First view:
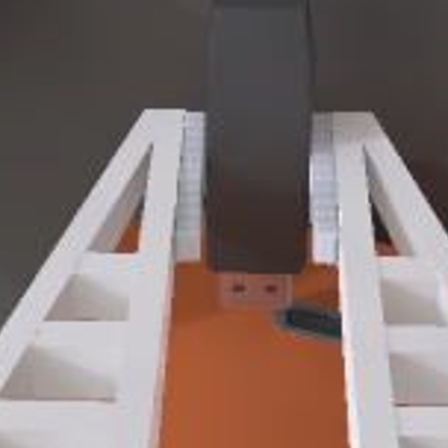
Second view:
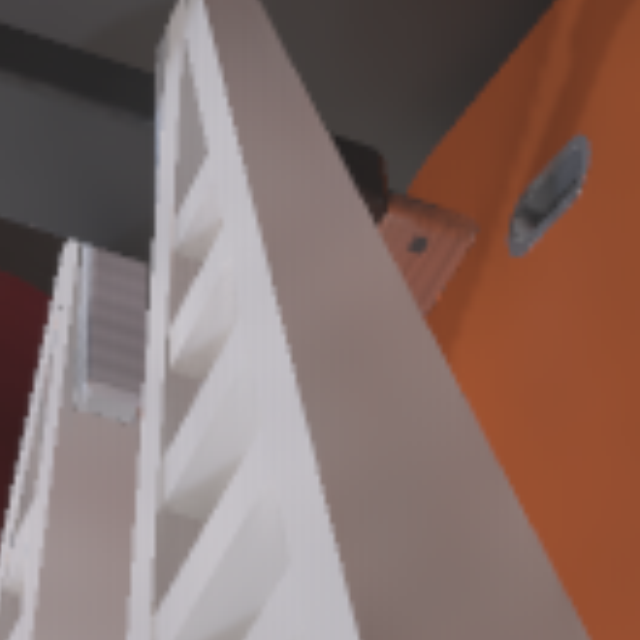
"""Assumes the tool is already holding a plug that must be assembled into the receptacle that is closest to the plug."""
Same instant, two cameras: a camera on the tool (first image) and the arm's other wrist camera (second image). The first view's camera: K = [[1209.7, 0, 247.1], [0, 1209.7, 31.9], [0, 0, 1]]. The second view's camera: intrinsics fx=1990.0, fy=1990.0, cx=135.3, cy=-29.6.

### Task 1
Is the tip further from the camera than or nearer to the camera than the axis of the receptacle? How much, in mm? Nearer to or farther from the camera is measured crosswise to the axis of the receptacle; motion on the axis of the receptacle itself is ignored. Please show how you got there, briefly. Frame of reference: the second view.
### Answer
The second view: tip at (450, 268), receptacle at (548, 197)
The first view: tip at (255, 302), receptacle at (317, 323)
Let g be the gap along the axis, d the offset away from the second view's camera, and s the offset downward in the second view
s ≈ 6.4 mm
In the second view it looks 4.6 mm out along the axis: 0.92 g + 0.39 d - 0.01 s = 4.6
In the first view it looks -7.3 mm across the axis (right is positive): -0.61 d - 0.79 s = -7.3
Solving: g = 3.5 mm, d = 3.7 mm
So: further, 3.7 mm

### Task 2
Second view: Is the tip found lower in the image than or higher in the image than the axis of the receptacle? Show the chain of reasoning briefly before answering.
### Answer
Tip at (450, 268), receptacle at (548, 197)
Gap along the axis ≈ 3.5 mm
Pushed straight in, it lands at (498, 283)
Its miss has a component of 97.9 px toward the bottom of the picture
Scale that way ≈ 15.19 px/mm
Offset = 97.9 / 15.19 = 6.4 mm
So: lower

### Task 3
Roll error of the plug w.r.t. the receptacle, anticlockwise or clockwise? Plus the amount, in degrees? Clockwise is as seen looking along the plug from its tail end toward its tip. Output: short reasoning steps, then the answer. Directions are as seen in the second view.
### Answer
Across its tip, its midline runs from (423, 311) to (478, 222)
Matched to the receptacle, that would run from (423, 298) to (479, 236)
So it's rolled about 17° anticlockwise
So: anticlockwise, 17°
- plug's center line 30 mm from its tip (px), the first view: (258, 84)
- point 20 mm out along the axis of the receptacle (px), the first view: (324, 187)
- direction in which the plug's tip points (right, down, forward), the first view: [-0.01, 0.86, 0.51]
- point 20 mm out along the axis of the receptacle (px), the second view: (265, 101)
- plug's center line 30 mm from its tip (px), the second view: (25, 128)
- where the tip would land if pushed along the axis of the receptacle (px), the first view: (254, 325)

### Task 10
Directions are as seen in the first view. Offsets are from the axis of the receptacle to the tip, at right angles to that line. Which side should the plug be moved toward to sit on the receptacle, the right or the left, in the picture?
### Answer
right

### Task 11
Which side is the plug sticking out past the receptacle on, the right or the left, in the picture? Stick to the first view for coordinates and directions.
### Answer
left

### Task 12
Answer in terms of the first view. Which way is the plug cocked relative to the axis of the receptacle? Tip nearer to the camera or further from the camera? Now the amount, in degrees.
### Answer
0°
